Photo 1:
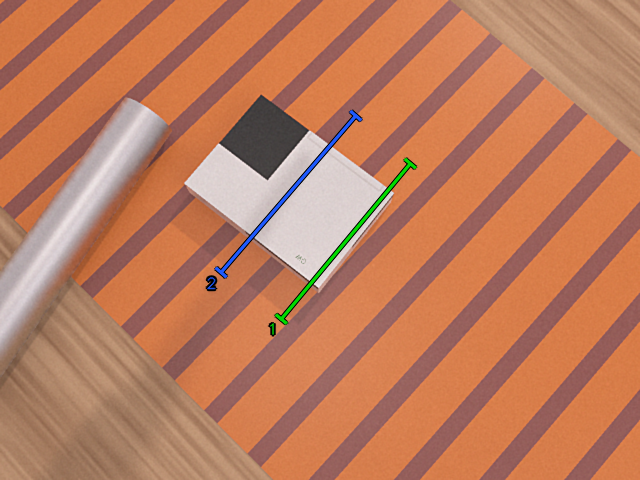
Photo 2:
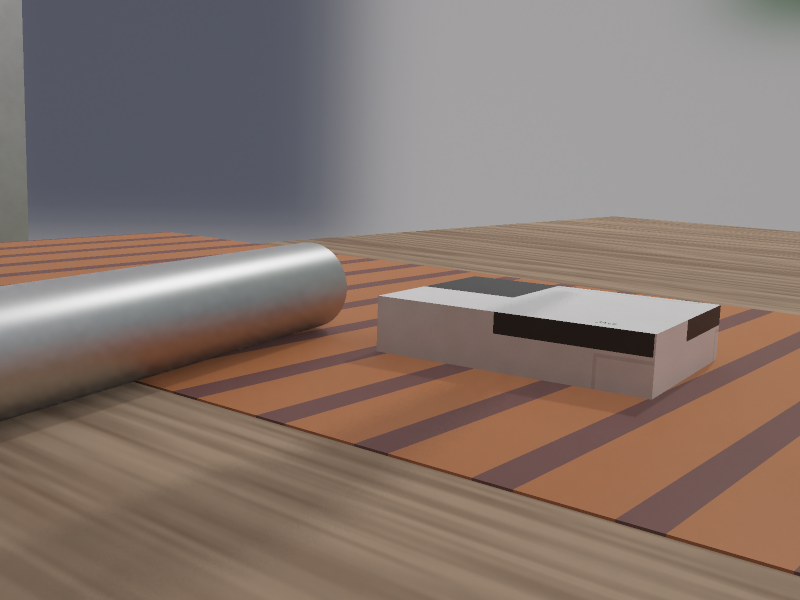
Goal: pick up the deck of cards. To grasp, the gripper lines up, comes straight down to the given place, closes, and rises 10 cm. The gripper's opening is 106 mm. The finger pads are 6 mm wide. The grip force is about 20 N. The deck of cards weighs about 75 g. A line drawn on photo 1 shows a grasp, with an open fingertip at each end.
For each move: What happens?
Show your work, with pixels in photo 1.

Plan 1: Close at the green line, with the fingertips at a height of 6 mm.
Open fingertips: (281, 319) and (410, 163)
Way in: clear.
The fingers overlap it by 11 mm from their tips.
Width at the pads: 61 mm
Once gripped, the pads press on it head-on.
Weight: about 75 g
Center of mass: (289, 193), 38 mm horizontally from the middle of where it's gripped
The pads can hold that.
Answer: It's held firmly, and lifts cleanly.
